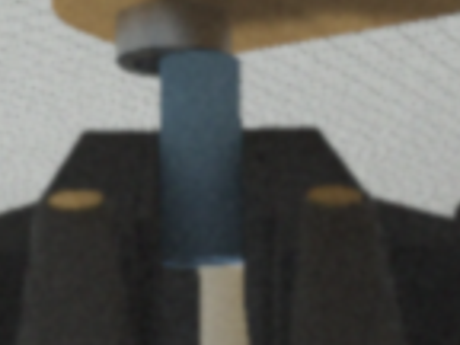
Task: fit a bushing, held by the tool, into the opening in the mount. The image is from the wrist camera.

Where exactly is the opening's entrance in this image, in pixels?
(174, 64)

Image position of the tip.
(199, 61)

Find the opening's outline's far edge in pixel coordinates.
(174, 75)

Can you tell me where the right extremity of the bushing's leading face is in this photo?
(240, 61)

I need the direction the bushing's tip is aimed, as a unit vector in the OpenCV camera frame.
[-0.02, -0.96, 0.29]

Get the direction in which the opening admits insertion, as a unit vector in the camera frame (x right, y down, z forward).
[-0.02, -0.96, 0.29]

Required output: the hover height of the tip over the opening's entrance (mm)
0.2

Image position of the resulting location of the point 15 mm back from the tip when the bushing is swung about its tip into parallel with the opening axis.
(201, 186)

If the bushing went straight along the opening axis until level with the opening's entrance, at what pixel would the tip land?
(199, 60)

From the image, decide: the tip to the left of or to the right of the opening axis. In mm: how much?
3.1 mm right

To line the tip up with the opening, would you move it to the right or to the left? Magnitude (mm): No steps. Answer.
3.1 mm left
